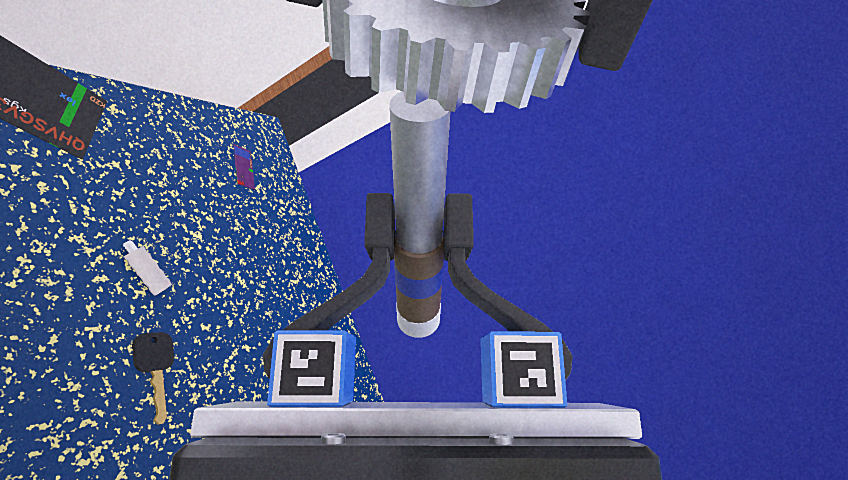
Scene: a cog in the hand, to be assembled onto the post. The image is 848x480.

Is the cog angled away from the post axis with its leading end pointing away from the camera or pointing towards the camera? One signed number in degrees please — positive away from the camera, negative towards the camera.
1

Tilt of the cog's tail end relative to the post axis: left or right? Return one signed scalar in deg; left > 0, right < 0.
-5

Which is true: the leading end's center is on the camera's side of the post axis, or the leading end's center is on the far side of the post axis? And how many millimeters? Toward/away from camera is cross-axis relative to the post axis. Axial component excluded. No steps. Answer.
1.0 mm to the camera's side

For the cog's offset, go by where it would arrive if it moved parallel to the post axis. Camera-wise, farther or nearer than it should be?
Nearer

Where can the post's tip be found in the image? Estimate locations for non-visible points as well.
(420, 104)

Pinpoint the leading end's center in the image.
(449, 42)

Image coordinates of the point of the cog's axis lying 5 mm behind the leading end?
(453, 14)

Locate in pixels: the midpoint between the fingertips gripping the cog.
(454, 17)

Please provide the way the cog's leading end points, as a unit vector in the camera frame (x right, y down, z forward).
[-0.10, 0.64, 0.76]

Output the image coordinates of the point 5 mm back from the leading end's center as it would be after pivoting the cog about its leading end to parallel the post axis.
(450, 13)

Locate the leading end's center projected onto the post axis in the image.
(420, 39)

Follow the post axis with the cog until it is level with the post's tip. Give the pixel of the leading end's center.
(445, 107)
